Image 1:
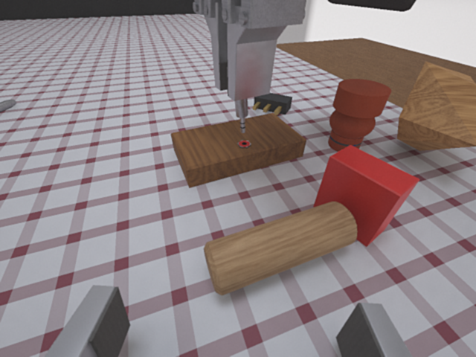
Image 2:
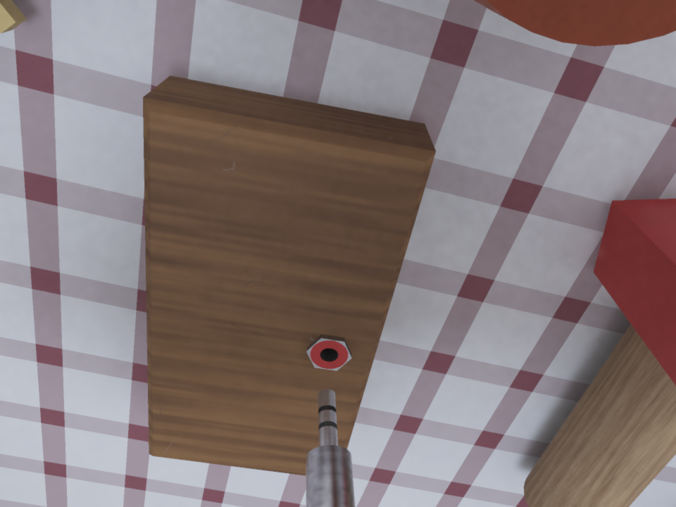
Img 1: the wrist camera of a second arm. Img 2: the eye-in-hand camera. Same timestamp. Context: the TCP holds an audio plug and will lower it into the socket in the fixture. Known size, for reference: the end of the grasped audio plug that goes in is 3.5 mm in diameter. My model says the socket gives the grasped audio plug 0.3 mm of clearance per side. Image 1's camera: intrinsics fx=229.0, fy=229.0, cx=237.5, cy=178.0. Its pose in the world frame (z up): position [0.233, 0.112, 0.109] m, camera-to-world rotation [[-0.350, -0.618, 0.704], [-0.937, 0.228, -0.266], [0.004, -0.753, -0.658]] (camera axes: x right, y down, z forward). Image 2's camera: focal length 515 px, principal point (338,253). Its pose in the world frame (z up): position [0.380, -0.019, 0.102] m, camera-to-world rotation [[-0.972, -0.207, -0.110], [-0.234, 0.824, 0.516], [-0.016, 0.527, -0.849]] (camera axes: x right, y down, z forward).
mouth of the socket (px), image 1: (244,143)
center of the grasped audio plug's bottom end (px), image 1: (243,132)
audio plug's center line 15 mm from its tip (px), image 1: (241,113)
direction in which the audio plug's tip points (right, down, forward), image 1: [0.07, 0.66, 0.75]
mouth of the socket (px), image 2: (329,354)
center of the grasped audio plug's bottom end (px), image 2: (326,392)
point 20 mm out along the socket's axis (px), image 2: (325,430)
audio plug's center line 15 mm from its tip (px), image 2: (329,462)
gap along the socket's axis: 9.8 mm
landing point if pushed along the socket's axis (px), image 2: (328,358)
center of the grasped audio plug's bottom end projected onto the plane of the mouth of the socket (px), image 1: (242,143)
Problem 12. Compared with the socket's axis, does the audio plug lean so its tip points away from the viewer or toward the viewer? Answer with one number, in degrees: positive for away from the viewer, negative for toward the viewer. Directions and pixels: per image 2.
-7
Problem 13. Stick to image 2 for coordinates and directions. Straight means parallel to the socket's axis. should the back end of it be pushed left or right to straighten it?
left
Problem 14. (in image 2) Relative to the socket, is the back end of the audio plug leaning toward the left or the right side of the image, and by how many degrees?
Toward the right side, 4 degrees
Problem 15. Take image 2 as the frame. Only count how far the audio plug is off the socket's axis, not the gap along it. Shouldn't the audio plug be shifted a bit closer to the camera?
Yes
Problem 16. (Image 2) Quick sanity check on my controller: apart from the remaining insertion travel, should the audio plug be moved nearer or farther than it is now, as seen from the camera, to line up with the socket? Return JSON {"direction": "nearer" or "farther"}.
{"direction": "nearer"}
